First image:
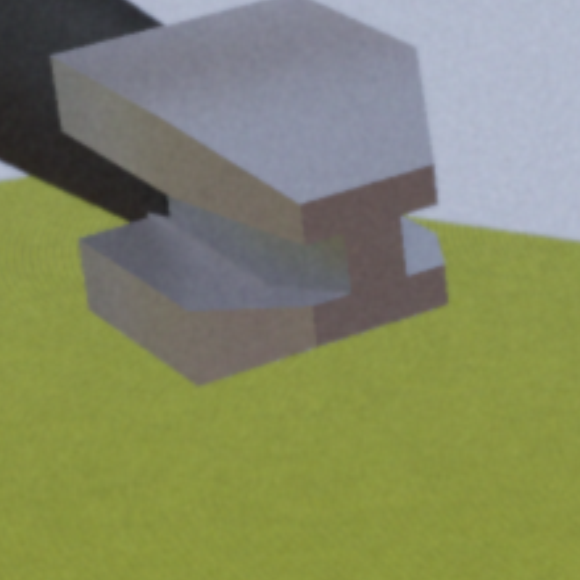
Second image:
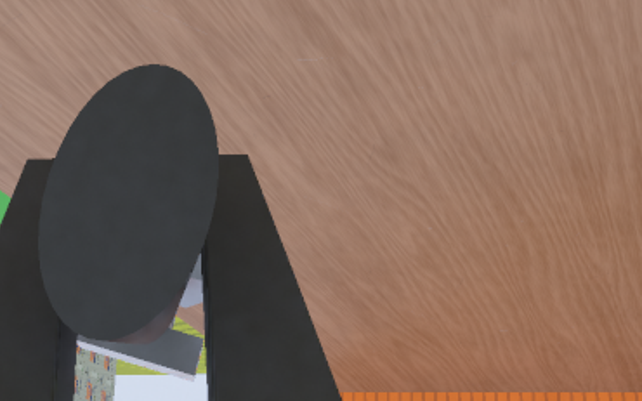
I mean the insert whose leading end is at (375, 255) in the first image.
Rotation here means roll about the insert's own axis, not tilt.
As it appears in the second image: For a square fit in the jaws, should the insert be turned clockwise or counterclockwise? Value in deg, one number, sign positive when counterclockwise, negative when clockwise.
17.1
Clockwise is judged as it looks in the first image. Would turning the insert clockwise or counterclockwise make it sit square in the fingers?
clockwise
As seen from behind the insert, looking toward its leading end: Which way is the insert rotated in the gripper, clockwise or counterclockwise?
clockwise
